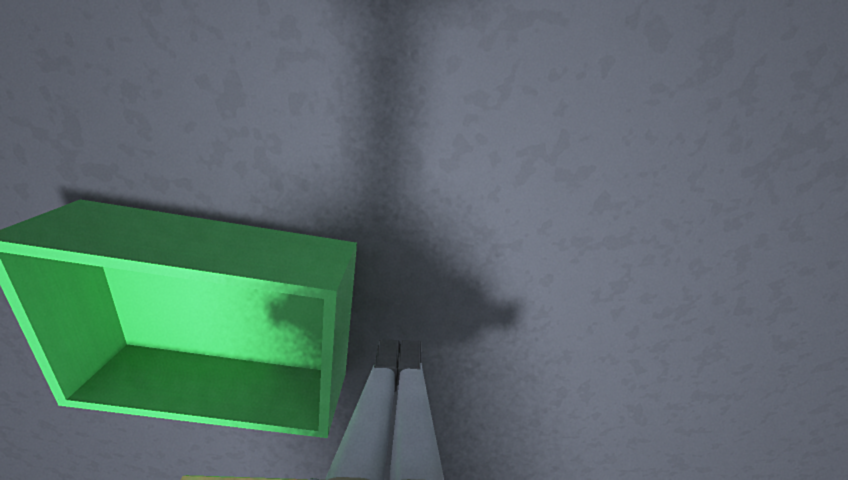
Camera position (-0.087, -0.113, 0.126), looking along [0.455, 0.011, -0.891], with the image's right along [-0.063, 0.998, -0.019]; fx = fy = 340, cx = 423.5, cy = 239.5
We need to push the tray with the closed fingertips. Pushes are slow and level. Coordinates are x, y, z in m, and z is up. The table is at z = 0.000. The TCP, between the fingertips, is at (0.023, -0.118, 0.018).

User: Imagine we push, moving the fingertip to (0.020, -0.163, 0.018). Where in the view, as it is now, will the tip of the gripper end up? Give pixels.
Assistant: (294, 338)

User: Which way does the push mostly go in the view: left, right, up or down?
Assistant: left

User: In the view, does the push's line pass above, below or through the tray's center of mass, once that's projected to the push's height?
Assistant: Through it

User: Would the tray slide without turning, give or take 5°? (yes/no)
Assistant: yes

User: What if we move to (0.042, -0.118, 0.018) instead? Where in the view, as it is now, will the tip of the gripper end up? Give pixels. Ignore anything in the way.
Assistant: (399, 382)

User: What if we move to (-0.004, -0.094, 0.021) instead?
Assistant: (465, 307)
